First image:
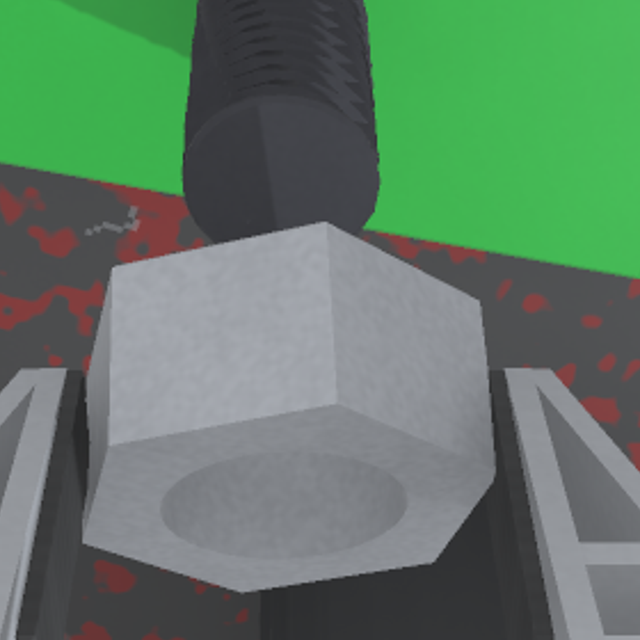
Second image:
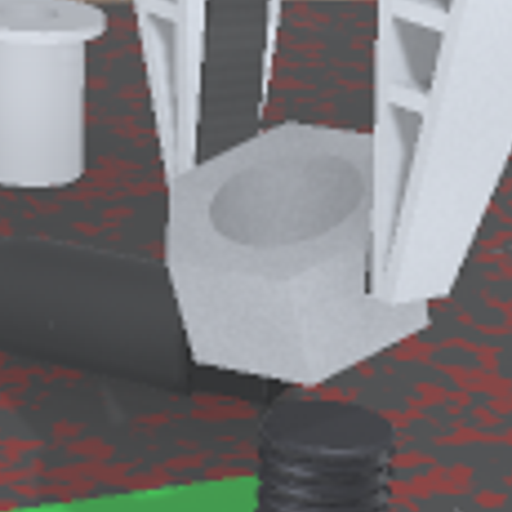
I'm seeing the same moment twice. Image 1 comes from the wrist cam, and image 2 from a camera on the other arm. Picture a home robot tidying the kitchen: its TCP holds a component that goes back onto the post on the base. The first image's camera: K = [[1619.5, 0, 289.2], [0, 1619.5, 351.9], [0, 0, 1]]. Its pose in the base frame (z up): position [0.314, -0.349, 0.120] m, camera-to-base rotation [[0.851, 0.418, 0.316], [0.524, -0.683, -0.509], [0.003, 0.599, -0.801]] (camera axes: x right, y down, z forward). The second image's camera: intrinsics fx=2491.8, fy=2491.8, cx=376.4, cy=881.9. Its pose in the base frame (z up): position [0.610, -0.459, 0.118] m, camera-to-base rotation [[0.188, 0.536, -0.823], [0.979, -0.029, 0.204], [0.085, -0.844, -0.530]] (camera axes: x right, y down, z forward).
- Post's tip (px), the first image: (280, 186)
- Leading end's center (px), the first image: (277, 336)
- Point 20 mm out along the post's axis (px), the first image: (280, 338)
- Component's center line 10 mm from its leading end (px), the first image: (282, 461)
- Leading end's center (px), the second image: (311, 304)
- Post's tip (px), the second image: (328, 424)
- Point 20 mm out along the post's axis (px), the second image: (342, 252)
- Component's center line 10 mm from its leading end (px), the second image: (293, 227)
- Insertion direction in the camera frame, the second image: [-0.09, 0.84, 0.53]
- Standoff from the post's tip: 14.7 mm
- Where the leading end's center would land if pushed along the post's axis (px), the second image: (302, 429)
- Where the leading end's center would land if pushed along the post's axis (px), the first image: (277, 227)
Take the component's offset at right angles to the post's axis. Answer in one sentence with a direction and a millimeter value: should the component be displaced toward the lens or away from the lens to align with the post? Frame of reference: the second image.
It should be displaced 2.4 mm away from the lens.
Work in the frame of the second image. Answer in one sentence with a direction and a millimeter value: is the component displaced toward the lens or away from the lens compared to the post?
It is displaced 2.4 mm toward the lens.
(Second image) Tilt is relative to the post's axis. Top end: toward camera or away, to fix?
away
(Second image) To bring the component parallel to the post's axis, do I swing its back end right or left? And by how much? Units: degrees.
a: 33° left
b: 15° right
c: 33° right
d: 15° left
b
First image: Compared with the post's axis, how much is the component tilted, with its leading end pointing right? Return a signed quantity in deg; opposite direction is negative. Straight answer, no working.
-2
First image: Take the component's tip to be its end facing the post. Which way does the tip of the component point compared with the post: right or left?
Left
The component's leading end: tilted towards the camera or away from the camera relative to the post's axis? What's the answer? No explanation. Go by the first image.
Towards
